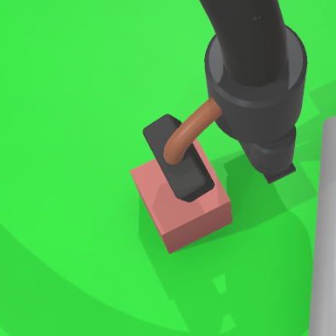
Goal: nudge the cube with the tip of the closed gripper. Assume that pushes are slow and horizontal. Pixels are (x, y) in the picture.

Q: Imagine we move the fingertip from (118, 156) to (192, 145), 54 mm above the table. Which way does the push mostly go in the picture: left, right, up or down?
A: right

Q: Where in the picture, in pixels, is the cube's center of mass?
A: (182, 197)

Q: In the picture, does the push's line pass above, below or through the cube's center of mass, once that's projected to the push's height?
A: Above it

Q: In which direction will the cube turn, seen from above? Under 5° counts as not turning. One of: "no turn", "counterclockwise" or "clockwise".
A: clockwise
